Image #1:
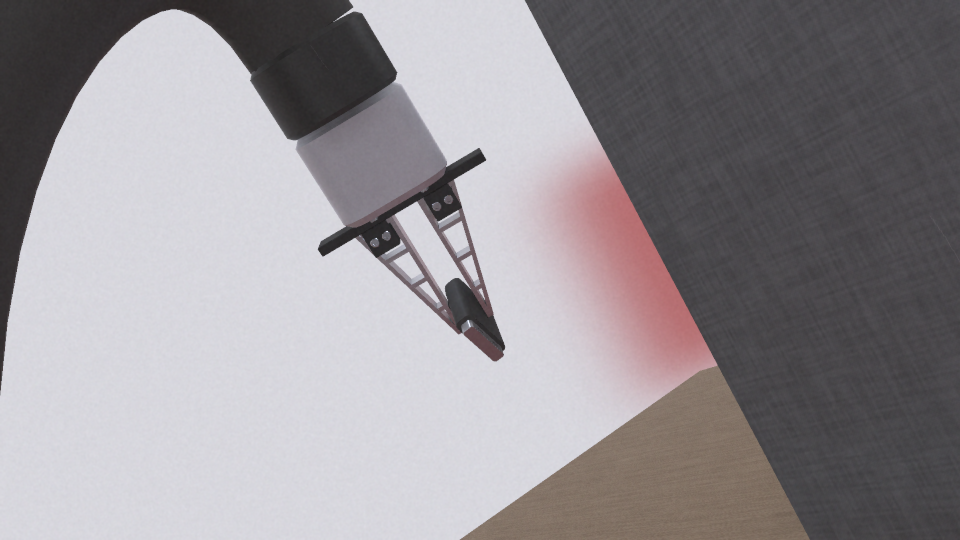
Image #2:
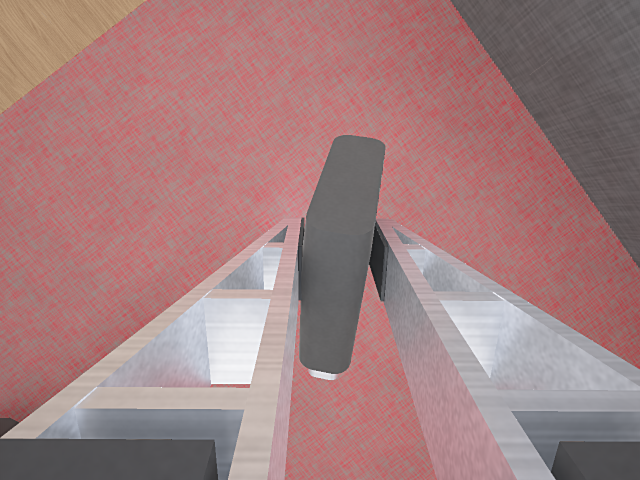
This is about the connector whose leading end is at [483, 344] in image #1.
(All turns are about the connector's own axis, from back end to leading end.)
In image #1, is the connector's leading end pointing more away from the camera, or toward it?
Toward

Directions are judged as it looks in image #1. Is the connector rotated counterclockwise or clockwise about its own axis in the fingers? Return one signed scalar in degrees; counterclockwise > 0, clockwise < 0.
11
